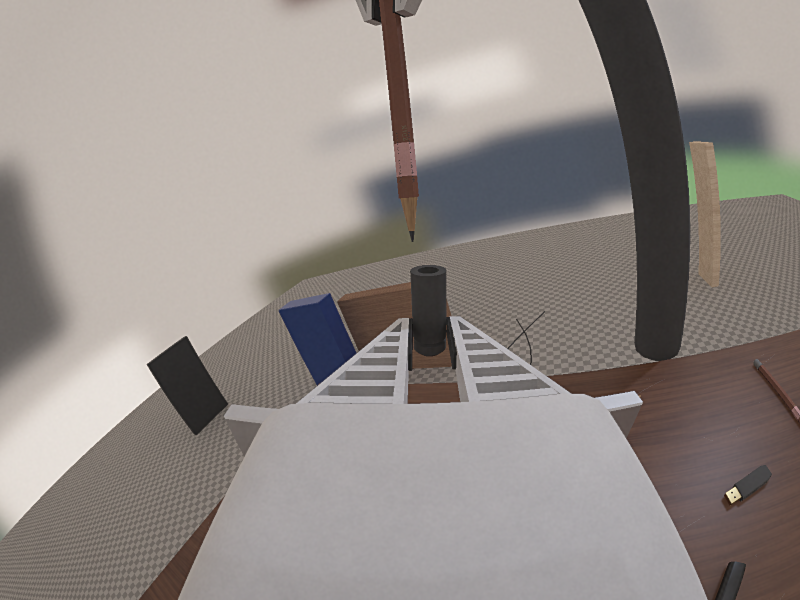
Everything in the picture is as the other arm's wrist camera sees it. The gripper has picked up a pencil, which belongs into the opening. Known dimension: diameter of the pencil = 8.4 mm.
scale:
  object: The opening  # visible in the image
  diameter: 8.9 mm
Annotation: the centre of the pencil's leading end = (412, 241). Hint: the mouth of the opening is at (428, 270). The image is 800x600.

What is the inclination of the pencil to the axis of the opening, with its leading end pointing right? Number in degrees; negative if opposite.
2

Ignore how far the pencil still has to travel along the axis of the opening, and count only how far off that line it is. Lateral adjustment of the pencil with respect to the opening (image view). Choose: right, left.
Right

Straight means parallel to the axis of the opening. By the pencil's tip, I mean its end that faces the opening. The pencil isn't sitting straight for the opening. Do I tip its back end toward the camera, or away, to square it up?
Toward

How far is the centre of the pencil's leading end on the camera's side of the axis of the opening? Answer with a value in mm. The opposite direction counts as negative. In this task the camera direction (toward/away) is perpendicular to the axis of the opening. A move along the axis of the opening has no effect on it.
-6.0

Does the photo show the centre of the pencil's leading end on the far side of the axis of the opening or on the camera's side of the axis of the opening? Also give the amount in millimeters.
Far side, 6.0 mm

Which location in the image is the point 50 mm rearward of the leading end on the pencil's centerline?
(401, 124)

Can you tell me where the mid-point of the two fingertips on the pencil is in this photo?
(388, 18)

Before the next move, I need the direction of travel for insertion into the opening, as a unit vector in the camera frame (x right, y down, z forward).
[0.06, 0.92, 0.40]

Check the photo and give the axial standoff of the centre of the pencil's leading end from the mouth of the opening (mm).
11.0 mm

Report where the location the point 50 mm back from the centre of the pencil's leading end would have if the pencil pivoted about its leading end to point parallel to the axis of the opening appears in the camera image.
(406, 122)

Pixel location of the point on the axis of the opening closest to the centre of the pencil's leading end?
(427, 244)

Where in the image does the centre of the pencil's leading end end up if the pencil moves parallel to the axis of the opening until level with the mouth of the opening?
(413, 266)
